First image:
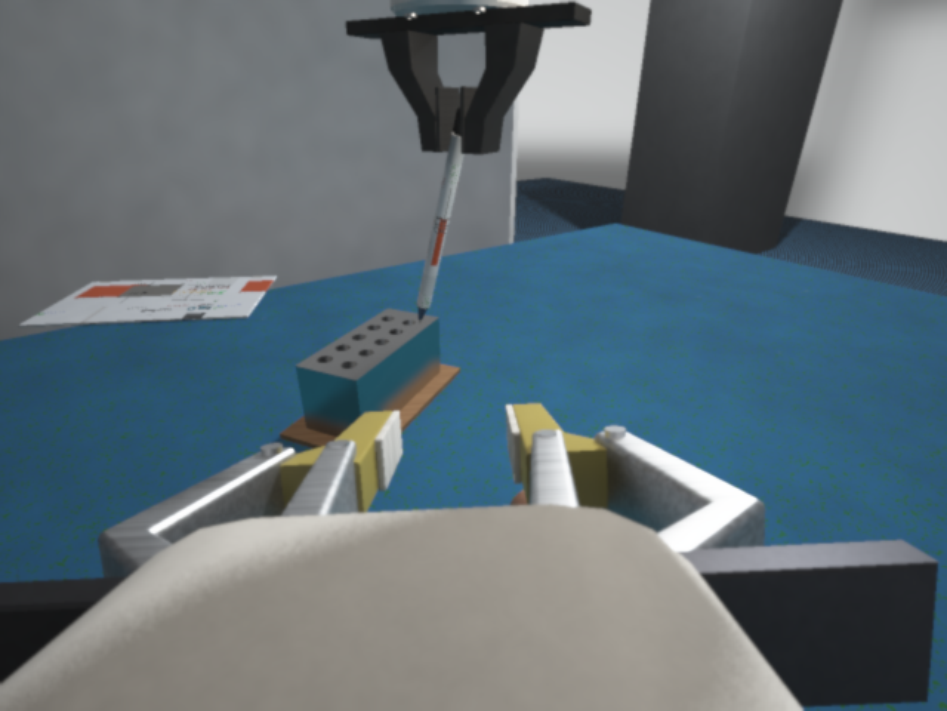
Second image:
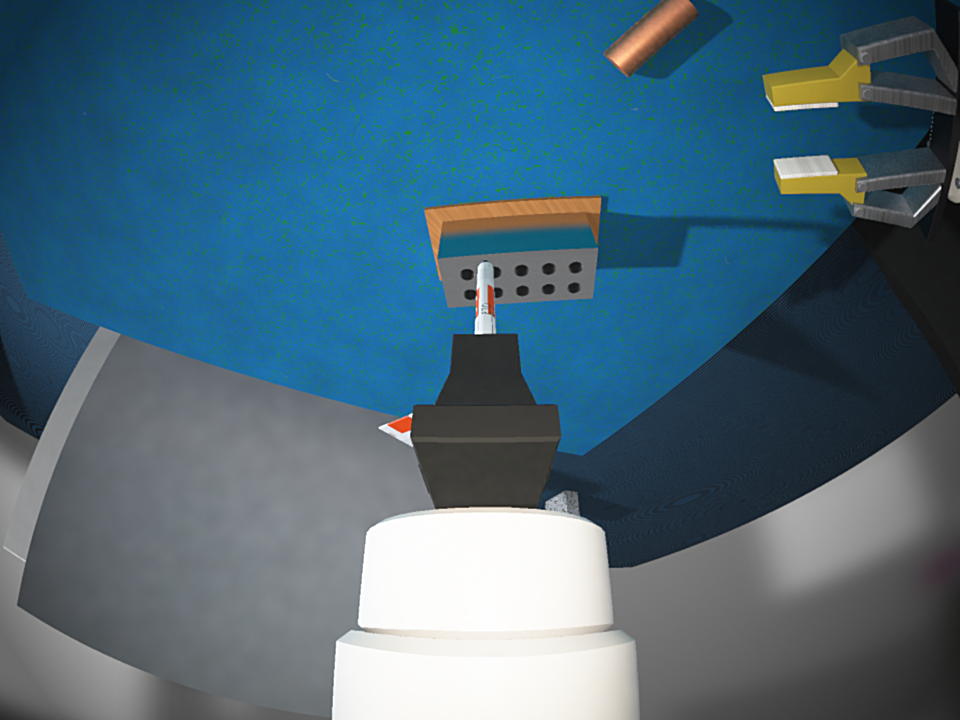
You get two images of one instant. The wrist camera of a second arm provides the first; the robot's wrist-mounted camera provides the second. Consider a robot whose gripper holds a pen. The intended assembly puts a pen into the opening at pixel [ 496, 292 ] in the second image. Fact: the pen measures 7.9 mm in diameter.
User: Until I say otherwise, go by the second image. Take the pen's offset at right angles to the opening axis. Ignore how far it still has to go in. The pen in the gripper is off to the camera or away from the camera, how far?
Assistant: To the camera, 30.2 mm.

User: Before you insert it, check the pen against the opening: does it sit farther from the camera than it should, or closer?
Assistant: Closer

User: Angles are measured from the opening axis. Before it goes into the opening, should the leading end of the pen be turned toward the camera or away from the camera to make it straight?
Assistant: toward

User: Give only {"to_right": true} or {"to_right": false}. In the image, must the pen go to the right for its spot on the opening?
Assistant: {"to_right": true}

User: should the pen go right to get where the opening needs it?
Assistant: yes

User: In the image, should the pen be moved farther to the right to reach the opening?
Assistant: Yes
